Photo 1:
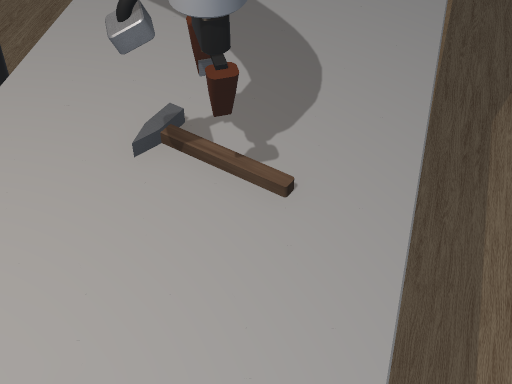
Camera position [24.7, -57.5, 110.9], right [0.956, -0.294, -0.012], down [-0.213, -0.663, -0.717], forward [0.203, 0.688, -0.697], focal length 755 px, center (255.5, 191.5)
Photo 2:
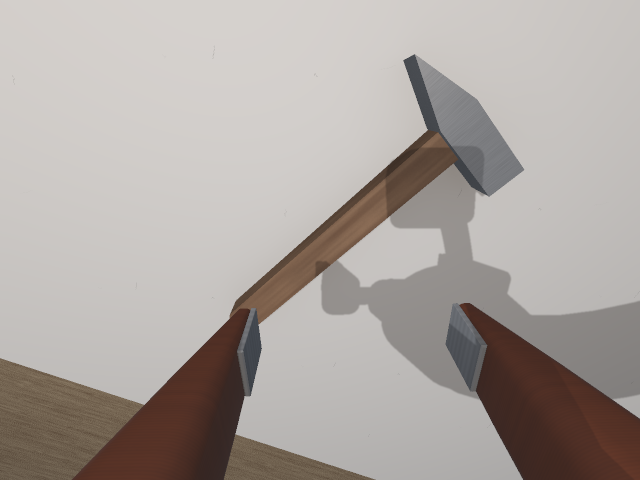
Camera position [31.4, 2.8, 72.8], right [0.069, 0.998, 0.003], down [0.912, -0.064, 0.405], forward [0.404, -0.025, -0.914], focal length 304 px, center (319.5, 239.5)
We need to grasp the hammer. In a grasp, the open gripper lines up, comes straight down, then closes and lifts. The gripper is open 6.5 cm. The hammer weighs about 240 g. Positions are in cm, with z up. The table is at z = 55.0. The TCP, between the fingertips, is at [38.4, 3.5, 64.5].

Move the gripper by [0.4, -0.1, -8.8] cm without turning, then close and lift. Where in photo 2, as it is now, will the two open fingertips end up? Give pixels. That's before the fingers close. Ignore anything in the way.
[284, 237] and [390, 235]

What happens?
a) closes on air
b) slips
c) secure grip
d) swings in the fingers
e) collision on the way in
c

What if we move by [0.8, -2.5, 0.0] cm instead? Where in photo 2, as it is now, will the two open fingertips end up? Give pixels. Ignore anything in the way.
[194, 349] and [376, 345]

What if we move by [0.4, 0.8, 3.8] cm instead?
[264, 448] and [541, 442]

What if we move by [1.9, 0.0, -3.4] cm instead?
[278, 312] and [416, 308]

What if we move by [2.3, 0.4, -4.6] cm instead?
[290, 304] and [416, 301]

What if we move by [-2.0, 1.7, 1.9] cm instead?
[299, 311] and [550, 305]

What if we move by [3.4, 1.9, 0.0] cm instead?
[321, 396] and [488, 392]

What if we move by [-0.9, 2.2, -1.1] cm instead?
[321, 283] and [500, 279]

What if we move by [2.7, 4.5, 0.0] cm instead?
[389, 378] and [562, 374]
